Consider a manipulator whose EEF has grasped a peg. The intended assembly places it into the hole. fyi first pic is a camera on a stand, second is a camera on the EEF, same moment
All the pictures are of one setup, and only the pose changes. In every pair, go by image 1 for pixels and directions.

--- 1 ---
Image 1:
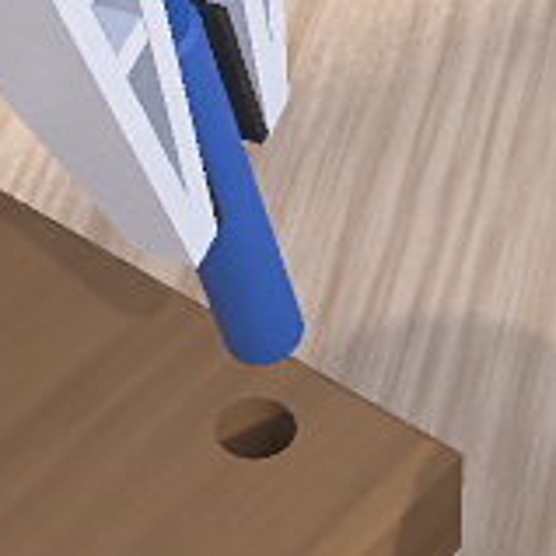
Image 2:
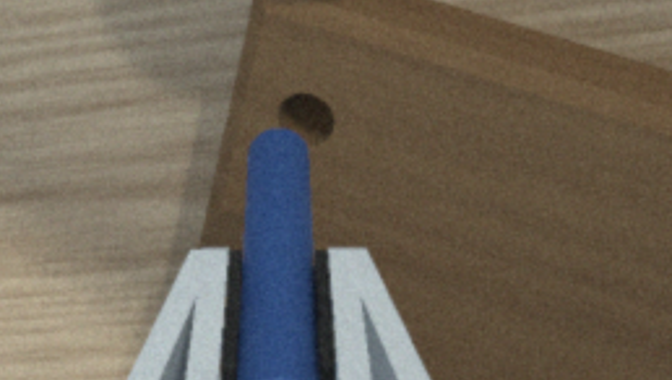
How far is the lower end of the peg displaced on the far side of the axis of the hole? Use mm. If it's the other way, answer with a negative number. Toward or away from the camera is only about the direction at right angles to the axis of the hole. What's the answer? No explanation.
-0.5
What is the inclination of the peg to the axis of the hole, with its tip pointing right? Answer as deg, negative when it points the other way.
9
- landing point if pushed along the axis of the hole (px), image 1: (269, 432)
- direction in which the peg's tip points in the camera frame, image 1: [0.24, 0.61, 0.75]

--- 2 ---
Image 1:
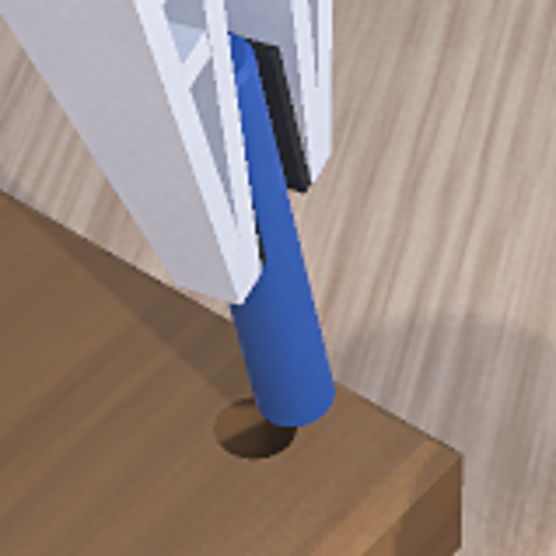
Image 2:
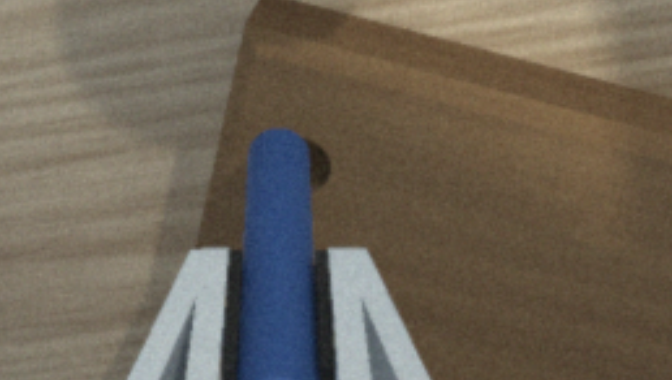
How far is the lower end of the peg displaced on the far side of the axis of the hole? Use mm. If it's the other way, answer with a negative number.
0.3
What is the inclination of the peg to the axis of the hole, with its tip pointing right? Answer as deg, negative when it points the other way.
7
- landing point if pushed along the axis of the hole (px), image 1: (297, 423)
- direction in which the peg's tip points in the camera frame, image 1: [0.21, 0.69, 0.69]
